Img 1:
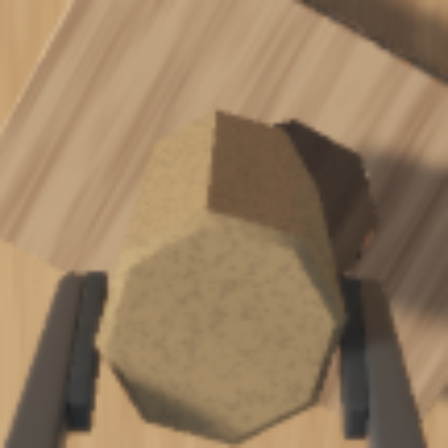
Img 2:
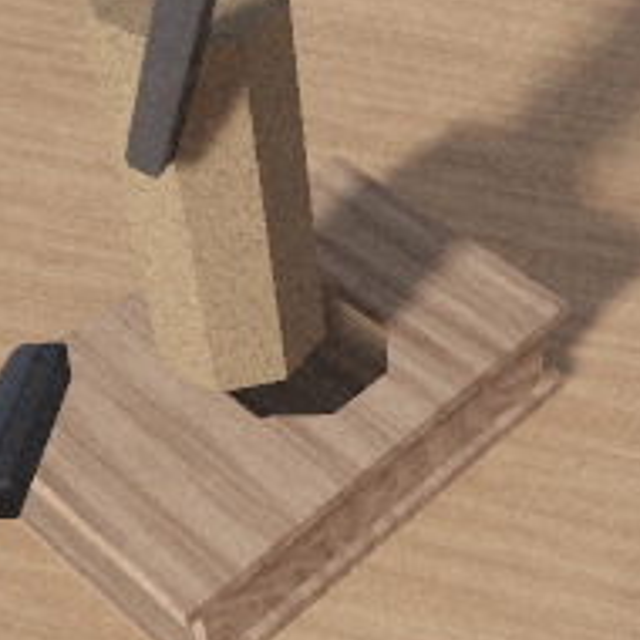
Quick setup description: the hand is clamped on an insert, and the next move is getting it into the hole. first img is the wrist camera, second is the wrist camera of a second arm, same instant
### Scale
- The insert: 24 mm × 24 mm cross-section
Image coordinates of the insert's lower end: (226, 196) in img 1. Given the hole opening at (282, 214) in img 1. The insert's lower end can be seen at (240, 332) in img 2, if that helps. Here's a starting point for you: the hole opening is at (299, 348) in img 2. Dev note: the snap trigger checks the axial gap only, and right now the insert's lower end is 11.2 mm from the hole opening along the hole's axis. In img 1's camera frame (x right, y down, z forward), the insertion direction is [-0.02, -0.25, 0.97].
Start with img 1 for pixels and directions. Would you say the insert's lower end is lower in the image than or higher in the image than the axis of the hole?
higher

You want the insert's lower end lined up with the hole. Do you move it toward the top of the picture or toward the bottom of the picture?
down
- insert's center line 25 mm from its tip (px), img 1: (224, 241)
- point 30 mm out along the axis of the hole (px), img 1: (288, 269)
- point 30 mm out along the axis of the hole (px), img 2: (281, 208)
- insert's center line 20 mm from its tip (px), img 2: (224, 235)
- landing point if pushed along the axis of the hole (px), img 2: (248, 381)
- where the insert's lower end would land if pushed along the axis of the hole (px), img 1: (227, 179)
